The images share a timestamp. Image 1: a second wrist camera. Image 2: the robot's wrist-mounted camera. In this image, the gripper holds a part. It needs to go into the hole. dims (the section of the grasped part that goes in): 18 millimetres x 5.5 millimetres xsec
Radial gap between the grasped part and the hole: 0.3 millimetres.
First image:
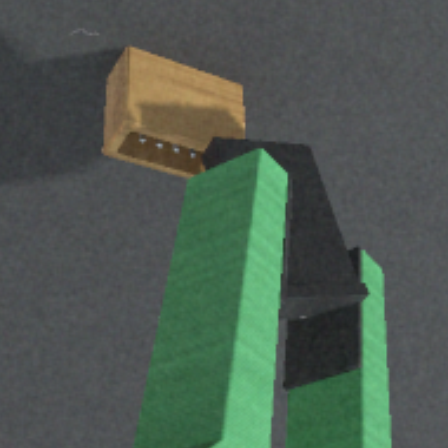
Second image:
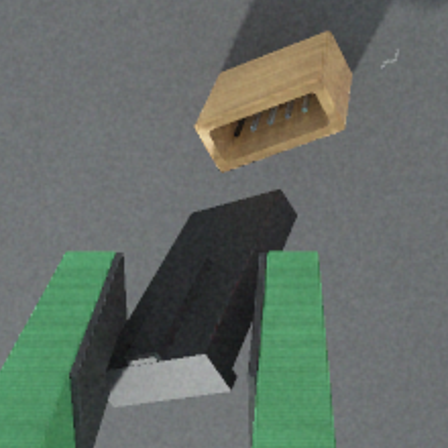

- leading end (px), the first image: (256, 150)
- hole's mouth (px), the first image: (176, 157)
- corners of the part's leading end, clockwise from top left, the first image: (213, 135), (310, 143), (295, 163), (199, 156)
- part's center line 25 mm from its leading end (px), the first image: (298, 282)
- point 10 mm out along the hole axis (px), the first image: (176, 205)
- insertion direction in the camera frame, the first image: [-0.14, -0.78, 0.60]
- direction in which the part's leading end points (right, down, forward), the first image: [-0.32, -0.81, 0.49]
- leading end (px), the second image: (243, 213)
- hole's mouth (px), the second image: (268, 128)
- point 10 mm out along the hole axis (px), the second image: (256, 166)
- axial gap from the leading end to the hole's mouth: 0.0032 m
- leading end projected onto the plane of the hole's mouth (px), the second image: (247, 200)
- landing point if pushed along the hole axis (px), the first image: (255, 135)

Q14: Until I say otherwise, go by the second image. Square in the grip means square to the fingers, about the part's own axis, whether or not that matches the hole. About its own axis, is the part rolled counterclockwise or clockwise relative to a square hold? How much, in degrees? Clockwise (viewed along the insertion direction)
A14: counterclockwise, 31 deg

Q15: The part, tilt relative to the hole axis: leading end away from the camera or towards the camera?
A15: towards

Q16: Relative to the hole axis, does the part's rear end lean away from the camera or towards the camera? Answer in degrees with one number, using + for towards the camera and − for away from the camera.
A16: -9

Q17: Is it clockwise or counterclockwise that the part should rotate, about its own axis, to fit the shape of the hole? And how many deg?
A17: clockwise, 4 deg

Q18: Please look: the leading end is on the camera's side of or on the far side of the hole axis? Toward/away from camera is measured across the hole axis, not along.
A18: far side

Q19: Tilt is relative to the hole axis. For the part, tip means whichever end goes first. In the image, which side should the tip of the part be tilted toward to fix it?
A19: Left

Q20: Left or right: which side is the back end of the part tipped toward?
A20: Left
